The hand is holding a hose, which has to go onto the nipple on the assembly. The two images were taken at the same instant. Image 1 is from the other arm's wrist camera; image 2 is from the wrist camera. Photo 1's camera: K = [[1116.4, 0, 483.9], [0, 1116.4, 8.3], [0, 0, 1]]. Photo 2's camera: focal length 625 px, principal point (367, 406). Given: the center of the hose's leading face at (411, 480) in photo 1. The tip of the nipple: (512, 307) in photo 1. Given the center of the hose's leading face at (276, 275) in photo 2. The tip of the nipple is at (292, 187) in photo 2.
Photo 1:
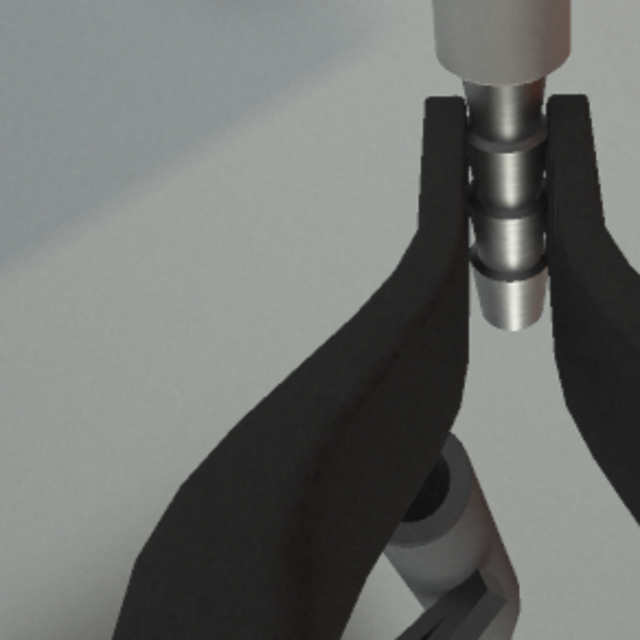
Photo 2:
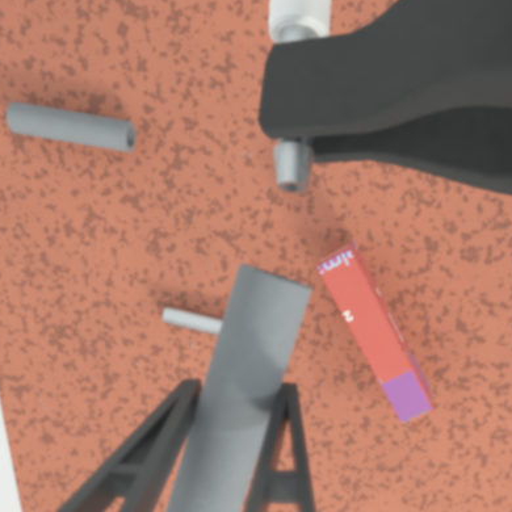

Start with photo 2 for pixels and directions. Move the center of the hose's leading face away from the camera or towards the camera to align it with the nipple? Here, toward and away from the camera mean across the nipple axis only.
Away
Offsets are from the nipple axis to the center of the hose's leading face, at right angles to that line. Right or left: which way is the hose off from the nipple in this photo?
It's off to the left.
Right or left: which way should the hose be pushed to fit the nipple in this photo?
It should be pushed to the right.
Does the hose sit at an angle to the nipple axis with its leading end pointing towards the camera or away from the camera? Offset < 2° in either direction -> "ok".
Towards
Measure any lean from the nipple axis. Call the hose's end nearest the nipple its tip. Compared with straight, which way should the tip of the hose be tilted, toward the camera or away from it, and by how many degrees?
Away from the camera, 15°
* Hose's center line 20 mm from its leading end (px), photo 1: (439, 532)
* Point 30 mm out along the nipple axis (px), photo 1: (519, 502)
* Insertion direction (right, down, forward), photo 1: [-0.04, -0.87, -0.49]
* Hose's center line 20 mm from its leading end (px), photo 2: (243, 383)
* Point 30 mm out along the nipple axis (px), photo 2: (286, 341)
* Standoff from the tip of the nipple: 20 mm
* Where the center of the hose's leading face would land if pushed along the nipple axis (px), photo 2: (281, 160)
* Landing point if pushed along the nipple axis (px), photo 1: (396, 342)
